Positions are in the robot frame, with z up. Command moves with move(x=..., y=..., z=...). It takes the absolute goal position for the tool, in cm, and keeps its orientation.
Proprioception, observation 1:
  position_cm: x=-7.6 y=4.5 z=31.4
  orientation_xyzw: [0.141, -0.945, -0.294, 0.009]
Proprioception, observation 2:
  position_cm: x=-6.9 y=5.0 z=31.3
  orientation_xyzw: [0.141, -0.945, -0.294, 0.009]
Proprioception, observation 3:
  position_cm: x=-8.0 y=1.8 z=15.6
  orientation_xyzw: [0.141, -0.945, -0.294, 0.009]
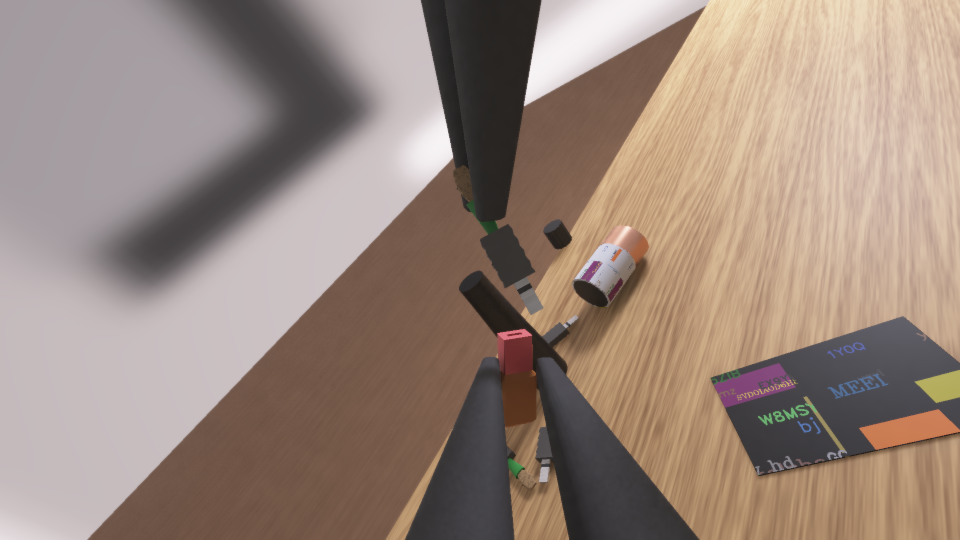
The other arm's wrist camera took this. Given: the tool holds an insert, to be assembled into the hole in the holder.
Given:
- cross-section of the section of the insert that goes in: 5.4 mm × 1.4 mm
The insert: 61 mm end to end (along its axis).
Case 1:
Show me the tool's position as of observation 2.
x=-6.9 y=5.0 z=31.3

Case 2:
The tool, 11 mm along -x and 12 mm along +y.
move(x=-9.1, y=3.0, z=15.6)
